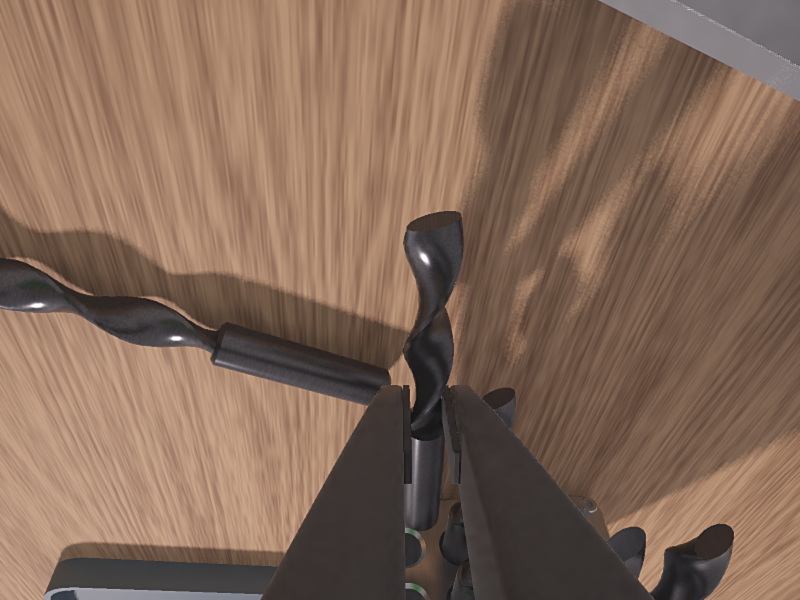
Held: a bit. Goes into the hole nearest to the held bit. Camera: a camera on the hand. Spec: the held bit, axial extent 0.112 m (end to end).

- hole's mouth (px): [405, 547]
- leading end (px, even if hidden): [420, 515]
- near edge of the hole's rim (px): [402, 564]
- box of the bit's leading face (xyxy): [405, 501, 435, 529]
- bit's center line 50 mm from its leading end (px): [424, 420]
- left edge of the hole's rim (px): [388, 544]
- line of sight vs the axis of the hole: 25.3°
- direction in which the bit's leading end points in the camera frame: [0.00, 0.76, 0.65]
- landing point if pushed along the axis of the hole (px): [414, 553]

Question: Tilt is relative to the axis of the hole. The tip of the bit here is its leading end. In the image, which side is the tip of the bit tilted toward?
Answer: Right

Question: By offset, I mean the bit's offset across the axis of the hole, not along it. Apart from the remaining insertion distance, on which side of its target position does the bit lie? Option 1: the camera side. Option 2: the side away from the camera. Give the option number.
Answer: 1

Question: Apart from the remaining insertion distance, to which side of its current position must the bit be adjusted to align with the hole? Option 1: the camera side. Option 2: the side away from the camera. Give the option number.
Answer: 2
